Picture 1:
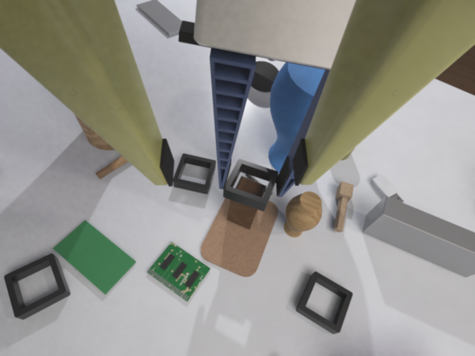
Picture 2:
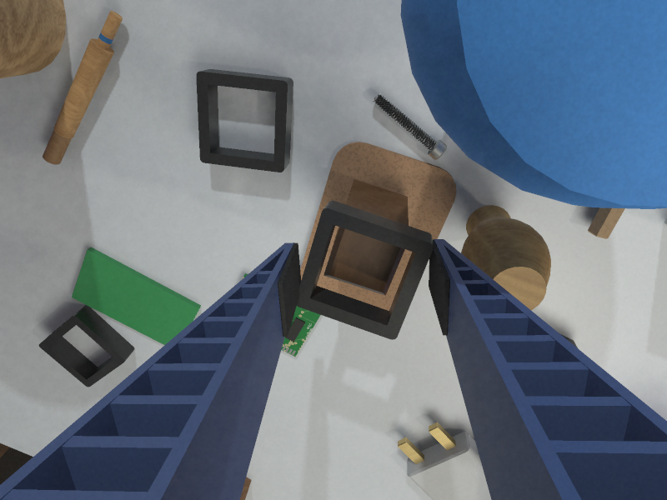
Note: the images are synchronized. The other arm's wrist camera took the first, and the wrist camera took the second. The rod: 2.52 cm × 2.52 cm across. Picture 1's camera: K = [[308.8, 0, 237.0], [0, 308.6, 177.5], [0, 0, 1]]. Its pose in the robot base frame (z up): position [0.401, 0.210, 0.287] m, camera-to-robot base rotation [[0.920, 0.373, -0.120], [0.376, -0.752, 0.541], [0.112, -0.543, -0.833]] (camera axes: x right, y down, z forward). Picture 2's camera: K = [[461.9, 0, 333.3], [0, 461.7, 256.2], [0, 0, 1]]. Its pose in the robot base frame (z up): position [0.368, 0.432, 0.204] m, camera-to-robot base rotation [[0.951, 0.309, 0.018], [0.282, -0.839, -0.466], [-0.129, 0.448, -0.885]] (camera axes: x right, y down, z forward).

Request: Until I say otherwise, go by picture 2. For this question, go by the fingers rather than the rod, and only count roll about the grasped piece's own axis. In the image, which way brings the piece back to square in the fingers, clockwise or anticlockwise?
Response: anticlockwise
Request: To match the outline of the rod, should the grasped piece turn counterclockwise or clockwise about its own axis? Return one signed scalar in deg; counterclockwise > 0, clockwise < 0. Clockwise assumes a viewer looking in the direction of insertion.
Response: -1
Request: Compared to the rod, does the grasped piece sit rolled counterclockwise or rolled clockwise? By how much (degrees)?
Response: counterclockwise, 1°
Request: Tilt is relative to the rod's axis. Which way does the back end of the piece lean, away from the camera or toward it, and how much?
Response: Toward the camera, 7 degrees.
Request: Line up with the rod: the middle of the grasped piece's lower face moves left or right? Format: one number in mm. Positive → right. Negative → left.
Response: 0
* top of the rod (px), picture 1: (249, 190)
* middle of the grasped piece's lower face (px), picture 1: (250, 188)
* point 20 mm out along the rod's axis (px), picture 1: (252, 178)
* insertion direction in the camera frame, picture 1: [-0.11, 0.54, 0.83]
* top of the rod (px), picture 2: (364, 260)
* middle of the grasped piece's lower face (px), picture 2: (364, 264)
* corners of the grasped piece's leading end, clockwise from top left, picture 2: (329, 198), (433, 234), (397, 325), (301, 292)
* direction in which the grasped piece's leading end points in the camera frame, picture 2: [0.17, -0.34, 0.93]
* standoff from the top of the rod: 3 mm
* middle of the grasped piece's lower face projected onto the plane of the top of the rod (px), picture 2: (365, 260)
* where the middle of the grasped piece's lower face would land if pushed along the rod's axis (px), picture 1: (249, 190)
